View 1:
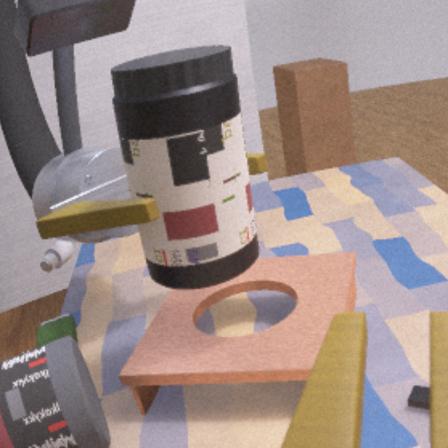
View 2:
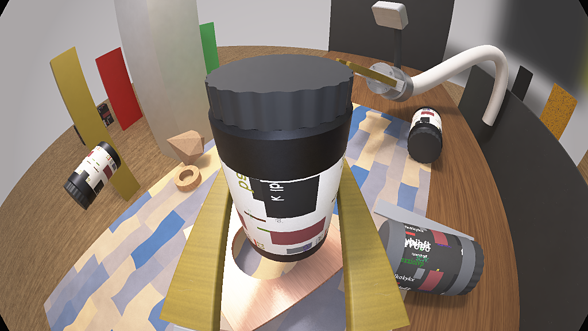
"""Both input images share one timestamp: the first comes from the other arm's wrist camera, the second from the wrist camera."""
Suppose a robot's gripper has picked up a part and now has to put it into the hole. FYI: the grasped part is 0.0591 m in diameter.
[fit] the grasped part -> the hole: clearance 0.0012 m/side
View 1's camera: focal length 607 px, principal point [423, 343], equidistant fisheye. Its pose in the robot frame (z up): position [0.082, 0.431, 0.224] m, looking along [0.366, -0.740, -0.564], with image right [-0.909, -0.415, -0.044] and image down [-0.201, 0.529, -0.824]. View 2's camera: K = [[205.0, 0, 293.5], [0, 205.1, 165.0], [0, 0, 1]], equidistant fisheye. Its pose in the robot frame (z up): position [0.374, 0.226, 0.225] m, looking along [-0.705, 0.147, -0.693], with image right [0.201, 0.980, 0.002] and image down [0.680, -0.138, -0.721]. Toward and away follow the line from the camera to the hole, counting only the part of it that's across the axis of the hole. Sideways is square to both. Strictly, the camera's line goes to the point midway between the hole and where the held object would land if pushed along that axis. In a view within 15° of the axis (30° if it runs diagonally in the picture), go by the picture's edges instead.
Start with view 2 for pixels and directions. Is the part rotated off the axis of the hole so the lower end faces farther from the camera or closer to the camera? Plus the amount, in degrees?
Closer, 2 degrees
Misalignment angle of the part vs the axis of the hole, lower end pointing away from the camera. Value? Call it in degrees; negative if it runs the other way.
-2
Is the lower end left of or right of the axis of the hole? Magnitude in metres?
Right, 0.019 m
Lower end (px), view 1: [204, 262]
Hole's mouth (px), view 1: [244, 306]
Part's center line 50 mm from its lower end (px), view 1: [187, 171]
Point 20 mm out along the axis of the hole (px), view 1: [237, 275]
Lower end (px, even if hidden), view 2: [286, 225]
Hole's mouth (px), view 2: [265, 245]
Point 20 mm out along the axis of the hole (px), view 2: [262, 235]
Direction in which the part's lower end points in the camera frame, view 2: [0.01, 0.75, 0.66]
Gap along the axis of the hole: 0.037 m
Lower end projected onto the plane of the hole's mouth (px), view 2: [287, 245]
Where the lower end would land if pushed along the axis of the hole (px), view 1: [219, 322]
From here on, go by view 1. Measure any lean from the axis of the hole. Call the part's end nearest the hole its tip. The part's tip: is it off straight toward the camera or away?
Away, by 2°.
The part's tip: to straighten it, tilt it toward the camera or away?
Toward, by 2°.
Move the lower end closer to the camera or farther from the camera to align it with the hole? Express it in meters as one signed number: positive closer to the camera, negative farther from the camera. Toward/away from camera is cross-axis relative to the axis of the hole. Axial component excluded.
-0.011
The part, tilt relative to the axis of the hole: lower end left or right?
Left
